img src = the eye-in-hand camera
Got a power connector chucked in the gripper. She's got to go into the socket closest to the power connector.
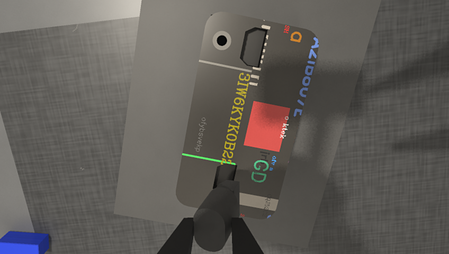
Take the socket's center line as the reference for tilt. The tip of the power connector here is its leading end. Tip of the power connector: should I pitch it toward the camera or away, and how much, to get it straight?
Away, 3.4°

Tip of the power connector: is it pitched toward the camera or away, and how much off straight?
Toward, 3.4°

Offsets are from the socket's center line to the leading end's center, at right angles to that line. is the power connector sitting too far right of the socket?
yes

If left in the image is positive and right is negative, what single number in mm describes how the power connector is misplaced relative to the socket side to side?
-3.0 mm

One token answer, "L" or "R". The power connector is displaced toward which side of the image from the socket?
R

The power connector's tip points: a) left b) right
b

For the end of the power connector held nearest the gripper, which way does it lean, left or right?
left

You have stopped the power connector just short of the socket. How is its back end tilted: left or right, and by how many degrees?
Left, 18.2°

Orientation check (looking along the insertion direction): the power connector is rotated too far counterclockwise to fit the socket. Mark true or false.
True

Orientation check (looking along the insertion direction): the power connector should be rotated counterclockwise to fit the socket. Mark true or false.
False

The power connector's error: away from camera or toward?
Toward the camera.

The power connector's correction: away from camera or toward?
Away from the camera.

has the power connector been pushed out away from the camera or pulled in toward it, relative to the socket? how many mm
pulled in toward the camera, 2.1 mm
